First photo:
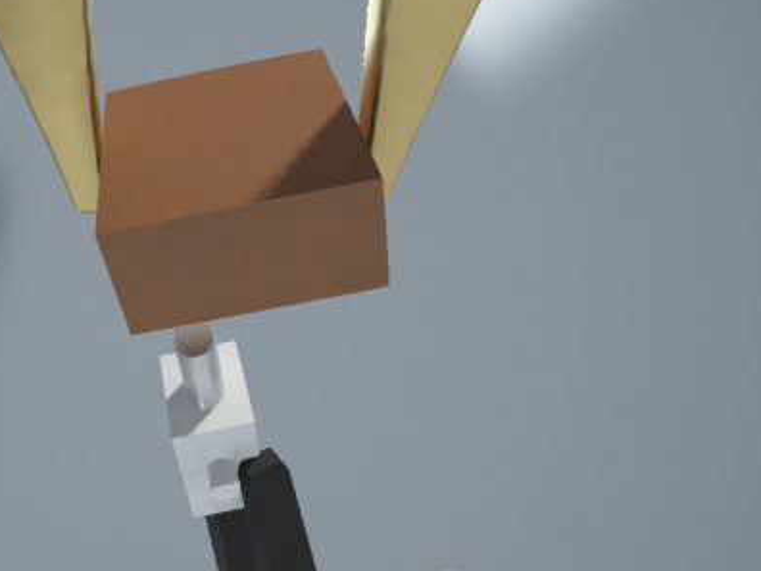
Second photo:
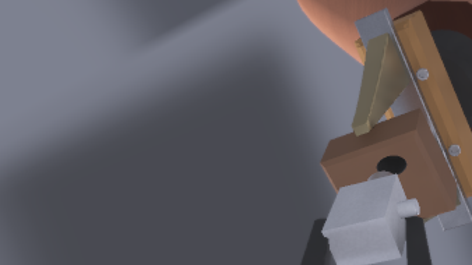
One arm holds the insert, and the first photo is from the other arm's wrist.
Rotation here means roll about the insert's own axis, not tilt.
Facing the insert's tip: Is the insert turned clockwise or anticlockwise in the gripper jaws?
Clockwise
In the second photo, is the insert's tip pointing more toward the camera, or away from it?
Away
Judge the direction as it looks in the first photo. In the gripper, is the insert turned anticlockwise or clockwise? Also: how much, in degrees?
Clockwise, 18.4°
